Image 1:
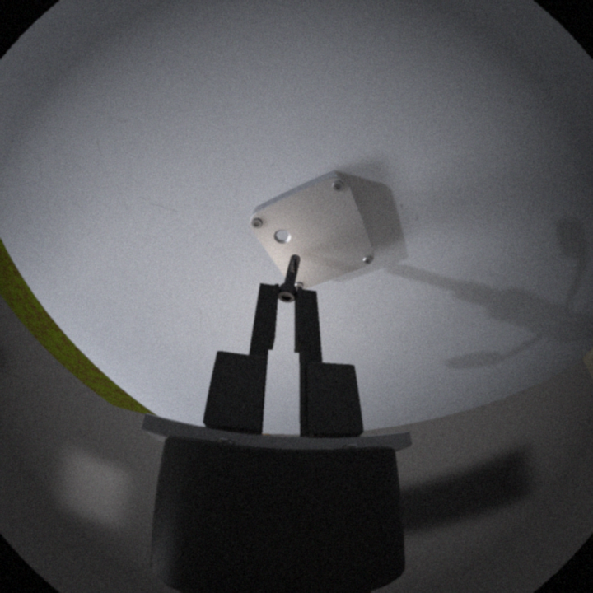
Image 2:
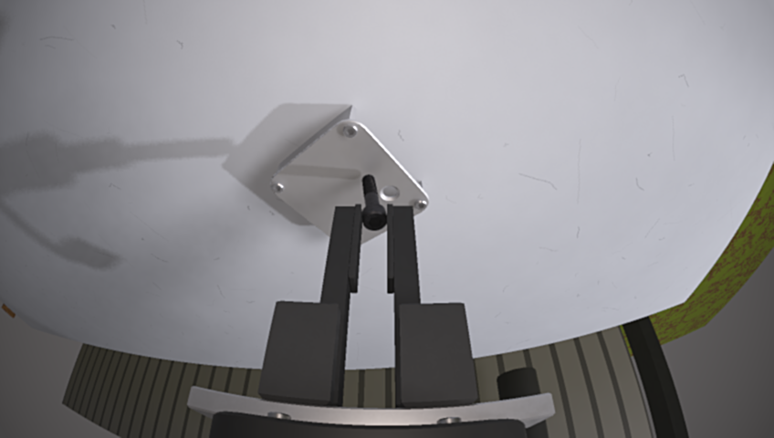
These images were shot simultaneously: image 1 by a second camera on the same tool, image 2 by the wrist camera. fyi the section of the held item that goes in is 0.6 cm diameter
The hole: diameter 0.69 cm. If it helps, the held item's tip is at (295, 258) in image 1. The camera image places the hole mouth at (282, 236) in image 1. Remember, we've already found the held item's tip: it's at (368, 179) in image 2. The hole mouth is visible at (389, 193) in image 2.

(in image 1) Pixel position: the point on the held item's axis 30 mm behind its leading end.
(286, 296)

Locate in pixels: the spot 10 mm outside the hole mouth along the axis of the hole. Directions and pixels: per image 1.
(281, 245)

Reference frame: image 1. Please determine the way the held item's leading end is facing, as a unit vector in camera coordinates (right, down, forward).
[0.15, -0.74, 0.65]

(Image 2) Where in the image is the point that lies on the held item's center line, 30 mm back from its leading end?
(375, 221)

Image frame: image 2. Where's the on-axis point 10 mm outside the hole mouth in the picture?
(390, 207)

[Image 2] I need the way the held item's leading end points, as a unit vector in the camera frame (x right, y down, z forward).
[-0.13, -0.61, 0.79]

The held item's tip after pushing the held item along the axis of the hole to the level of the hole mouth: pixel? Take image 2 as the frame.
(368, 174)

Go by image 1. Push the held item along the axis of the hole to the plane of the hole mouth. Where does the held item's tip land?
(295, 254)

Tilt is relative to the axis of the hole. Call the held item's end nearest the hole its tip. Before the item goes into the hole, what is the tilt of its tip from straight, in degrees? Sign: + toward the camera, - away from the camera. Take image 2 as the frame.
-7°

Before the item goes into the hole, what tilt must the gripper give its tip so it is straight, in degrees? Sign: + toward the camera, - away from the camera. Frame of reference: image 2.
+7°

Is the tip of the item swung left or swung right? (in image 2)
It's swung left.

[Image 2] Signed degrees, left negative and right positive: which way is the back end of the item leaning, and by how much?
+7°

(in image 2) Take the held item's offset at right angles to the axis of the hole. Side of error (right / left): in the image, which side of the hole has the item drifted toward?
Left

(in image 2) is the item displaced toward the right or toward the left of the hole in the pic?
toward the left

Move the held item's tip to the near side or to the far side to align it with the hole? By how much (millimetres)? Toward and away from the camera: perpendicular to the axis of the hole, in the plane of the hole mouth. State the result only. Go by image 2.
far side, 10 mm

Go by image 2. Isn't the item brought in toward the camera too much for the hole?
Yes
